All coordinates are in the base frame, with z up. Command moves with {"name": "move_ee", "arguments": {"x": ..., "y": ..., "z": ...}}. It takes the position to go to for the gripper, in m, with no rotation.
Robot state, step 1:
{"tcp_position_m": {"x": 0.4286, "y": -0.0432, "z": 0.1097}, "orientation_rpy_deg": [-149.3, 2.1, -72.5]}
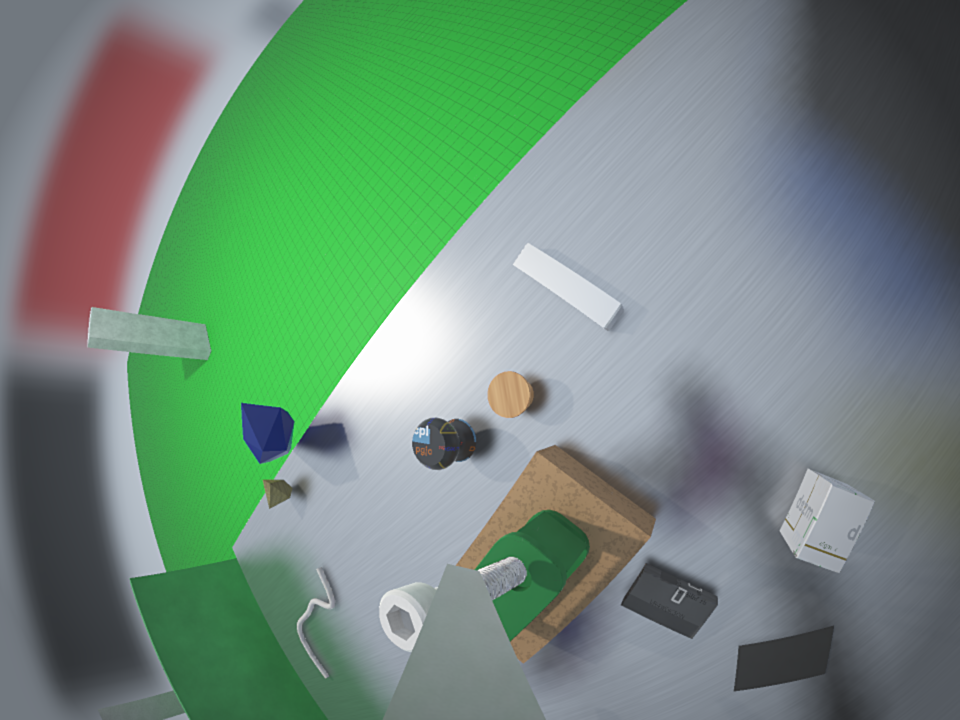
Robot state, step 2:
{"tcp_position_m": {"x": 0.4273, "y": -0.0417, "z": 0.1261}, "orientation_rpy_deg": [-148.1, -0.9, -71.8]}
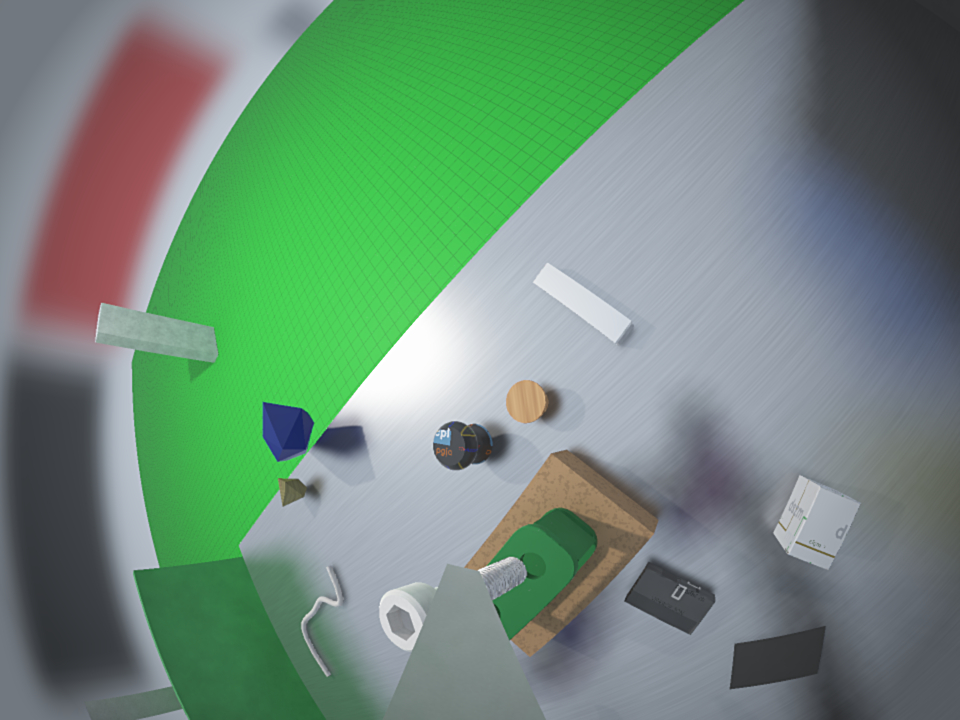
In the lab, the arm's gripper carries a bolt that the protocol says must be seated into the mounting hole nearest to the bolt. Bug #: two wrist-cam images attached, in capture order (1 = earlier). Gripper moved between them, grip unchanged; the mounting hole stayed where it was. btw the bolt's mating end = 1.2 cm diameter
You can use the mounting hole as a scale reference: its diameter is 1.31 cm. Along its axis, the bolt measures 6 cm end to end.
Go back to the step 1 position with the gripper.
{"name": "move_ee", "arguments": {"x": 0.4286, "y": -0.0432, "z": 0.1097}}

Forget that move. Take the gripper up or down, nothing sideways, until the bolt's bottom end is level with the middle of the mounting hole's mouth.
{"name": "move_ee", "arguments": {"x": 0.4273, "y": -0.0417, "z": 0.1032}}
